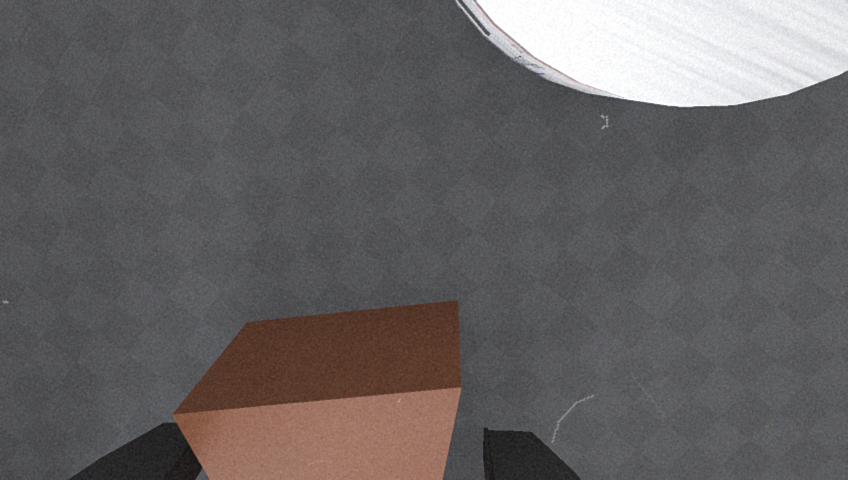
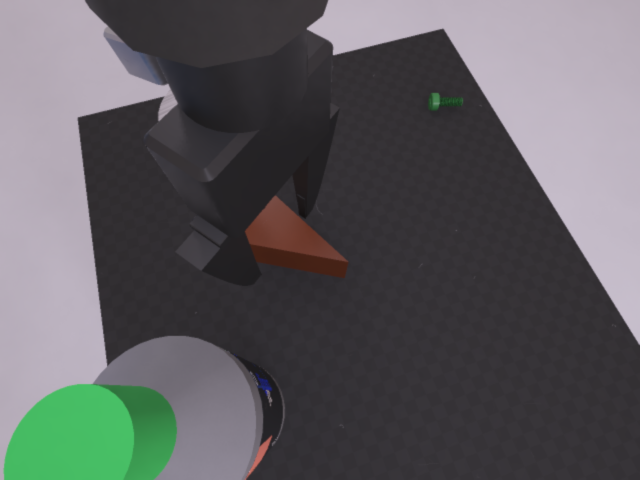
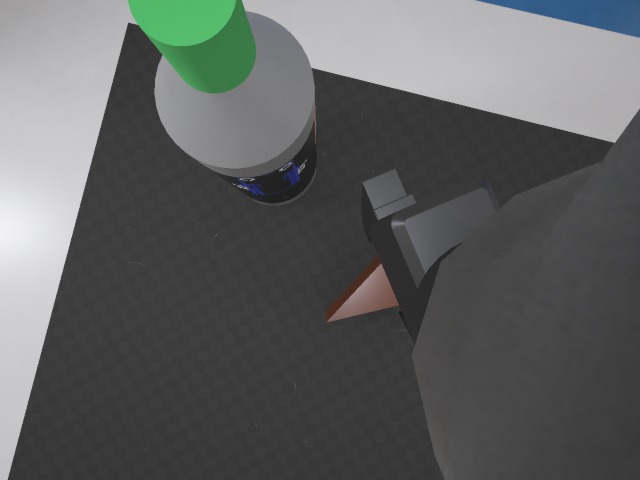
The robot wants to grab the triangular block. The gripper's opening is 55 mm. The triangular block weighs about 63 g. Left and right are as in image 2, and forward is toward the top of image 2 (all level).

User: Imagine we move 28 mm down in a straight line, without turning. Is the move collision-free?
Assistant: No
